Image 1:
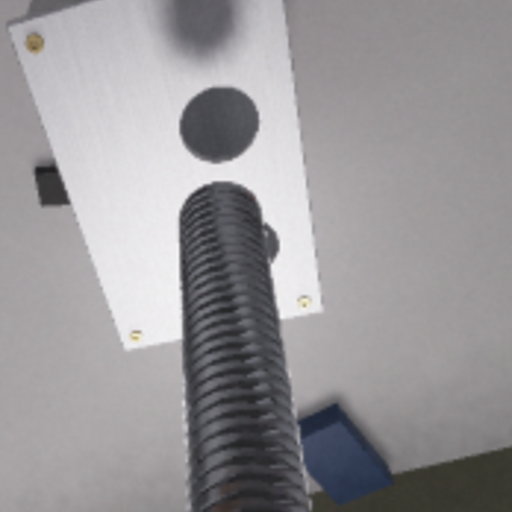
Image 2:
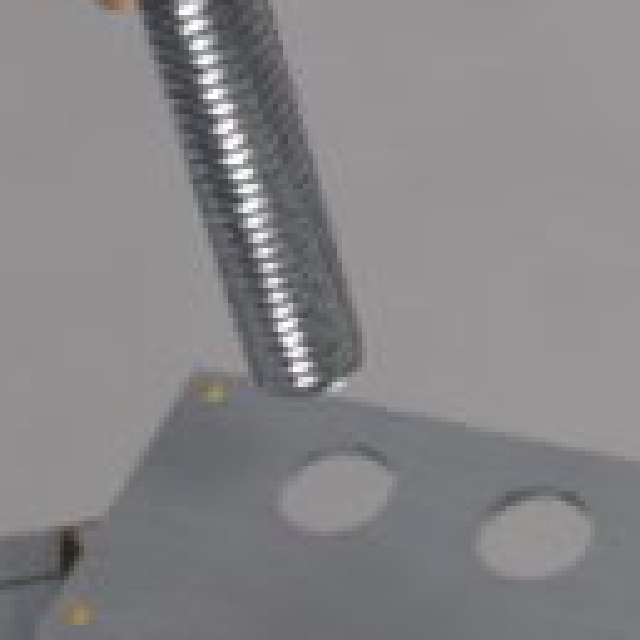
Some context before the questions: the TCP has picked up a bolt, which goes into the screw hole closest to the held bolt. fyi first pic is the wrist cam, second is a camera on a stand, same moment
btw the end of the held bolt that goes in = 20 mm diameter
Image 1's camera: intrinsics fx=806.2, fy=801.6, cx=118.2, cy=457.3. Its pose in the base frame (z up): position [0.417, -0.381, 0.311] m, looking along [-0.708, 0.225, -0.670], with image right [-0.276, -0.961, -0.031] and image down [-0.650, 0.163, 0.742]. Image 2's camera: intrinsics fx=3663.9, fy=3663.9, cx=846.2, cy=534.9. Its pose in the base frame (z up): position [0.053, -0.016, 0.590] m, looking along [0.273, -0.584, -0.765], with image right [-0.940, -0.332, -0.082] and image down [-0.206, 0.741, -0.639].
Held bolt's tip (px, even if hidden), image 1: [219, 217]
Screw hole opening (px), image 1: [219, 125]
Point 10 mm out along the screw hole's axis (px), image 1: [221, 144]
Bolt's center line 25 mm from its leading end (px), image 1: [225, 280]
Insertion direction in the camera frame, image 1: [0.03, -0.74, 0.67]
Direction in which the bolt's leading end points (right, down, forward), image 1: [0.03, -0.74, 0.67]
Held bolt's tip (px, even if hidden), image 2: [308, 361]
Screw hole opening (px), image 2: [335, 487]
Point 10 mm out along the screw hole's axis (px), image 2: [324, 450]
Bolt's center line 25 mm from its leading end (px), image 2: [278, 258]
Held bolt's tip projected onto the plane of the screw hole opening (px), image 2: [348, 502]
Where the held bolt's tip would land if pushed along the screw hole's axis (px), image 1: [212, 142]

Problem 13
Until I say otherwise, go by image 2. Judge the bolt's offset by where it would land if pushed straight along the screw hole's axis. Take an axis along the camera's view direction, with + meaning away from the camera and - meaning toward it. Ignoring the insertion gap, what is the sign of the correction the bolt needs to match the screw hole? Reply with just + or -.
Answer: +

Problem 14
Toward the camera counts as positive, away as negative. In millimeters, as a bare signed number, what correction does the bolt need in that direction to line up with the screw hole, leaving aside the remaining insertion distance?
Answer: -4.5
